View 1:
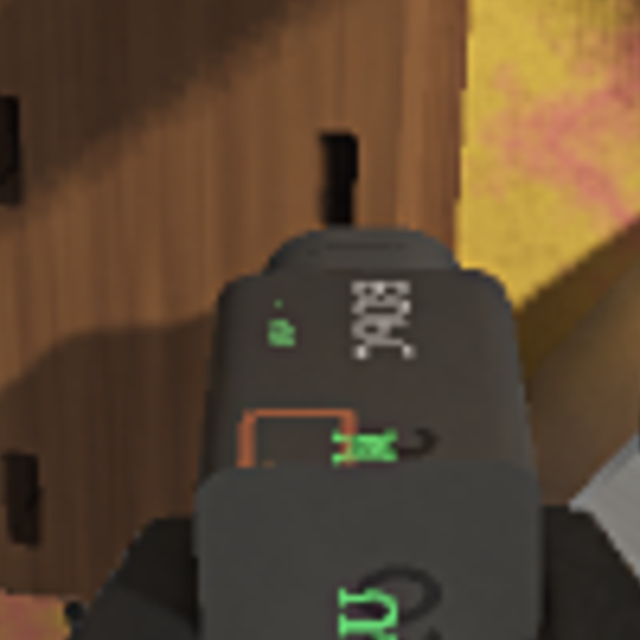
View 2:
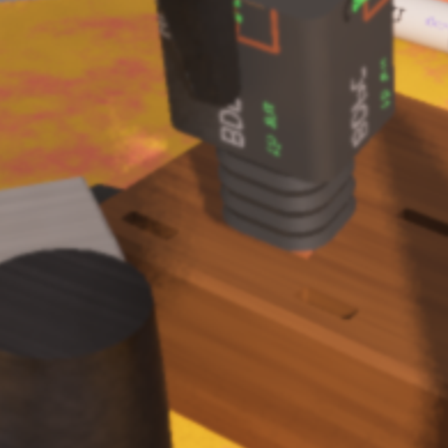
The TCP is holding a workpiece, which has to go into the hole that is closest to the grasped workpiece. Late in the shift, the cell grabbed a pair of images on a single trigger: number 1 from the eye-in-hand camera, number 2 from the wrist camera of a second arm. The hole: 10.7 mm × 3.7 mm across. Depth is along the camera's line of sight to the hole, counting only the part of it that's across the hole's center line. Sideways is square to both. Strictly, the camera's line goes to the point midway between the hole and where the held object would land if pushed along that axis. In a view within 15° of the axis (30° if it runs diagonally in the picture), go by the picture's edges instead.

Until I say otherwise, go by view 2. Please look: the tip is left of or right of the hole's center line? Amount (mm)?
Left, 5.5 mm
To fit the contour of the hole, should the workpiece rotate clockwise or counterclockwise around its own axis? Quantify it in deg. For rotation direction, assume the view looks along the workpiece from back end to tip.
Clockwise, 3 deg
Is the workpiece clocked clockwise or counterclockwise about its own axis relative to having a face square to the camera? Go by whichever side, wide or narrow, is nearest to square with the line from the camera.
Clockwise
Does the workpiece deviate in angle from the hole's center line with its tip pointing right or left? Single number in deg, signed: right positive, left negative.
+4
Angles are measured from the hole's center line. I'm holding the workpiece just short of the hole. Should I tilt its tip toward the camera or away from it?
Toward the camera.
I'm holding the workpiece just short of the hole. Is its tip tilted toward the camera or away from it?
Away from the camera.
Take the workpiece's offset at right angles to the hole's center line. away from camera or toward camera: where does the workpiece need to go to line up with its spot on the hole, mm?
away from camera, 1.8 mm
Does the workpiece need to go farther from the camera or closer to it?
Farther from the camera, by 1.8 mm.
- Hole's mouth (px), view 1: (335,188)
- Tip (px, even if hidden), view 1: (362,291)
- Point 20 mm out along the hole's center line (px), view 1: (287,293)
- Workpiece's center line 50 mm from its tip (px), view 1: (370,621)
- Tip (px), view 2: (292,246)
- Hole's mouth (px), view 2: (326,303)
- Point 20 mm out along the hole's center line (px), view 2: (330,195)
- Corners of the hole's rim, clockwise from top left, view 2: (291,296), (305,285), (360,310), (347,320)
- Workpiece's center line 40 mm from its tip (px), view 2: (277,37)
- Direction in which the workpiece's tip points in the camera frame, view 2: [0.07, 0.77, 0.63]
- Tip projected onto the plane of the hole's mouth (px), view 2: (290,308)
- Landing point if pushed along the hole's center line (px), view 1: (387,231)
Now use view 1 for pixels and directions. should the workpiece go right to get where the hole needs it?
no
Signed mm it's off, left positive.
-5.6 mm
